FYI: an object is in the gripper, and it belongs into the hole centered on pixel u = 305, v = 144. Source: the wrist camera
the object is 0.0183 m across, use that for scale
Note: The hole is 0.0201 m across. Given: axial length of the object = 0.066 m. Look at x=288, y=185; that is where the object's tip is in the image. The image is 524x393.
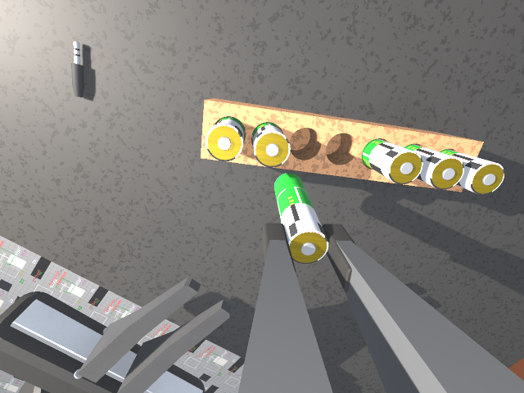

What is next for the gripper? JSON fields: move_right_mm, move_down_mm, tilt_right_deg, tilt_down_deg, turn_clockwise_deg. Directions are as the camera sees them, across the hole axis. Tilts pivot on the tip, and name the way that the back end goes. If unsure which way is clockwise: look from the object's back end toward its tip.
{"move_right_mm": 9.8, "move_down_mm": -26.5, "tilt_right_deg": 0, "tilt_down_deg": -6, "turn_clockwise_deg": 0}
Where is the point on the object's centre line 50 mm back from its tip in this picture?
x=301, y=228
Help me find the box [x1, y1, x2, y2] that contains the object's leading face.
[274, 172, 302, 198]
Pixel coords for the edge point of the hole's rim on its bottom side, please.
x=304, y=160
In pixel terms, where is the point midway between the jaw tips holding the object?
x=302, y=232
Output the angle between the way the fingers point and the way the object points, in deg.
5 degrees
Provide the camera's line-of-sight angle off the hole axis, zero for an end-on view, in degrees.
16 degrees
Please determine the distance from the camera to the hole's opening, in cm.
16.9 cm
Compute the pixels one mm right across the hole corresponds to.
1.6
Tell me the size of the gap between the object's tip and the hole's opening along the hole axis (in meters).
0.0009 m
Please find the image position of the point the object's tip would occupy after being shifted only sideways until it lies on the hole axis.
x=305, y=144
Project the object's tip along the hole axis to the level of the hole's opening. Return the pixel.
x=287, y=185
